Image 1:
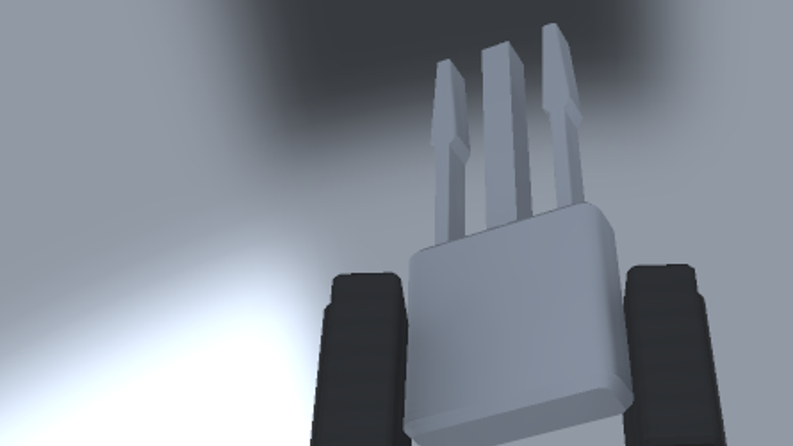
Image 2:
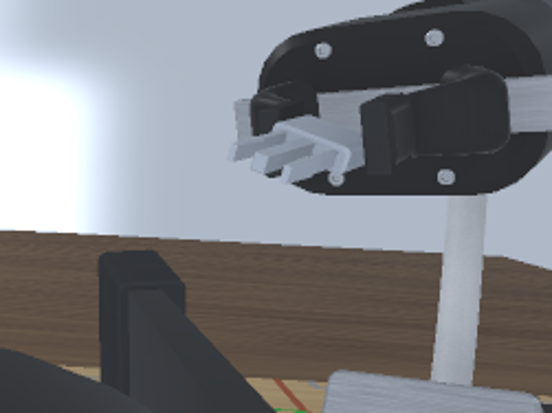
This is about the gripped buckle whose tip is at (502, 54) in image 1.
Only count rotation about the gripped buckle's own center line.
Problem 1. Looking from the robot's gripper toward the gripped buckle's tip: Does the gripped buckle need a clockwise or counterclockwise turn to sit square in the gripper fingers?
Clockwise
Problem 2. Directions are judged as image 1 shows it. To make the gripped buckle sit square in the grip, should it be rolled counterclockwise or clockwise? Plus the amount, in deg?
Clockwise, 23°
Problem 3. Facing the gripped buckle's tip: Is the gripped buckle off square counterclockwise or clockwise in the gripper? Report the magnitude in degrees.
Clockwise, 23°
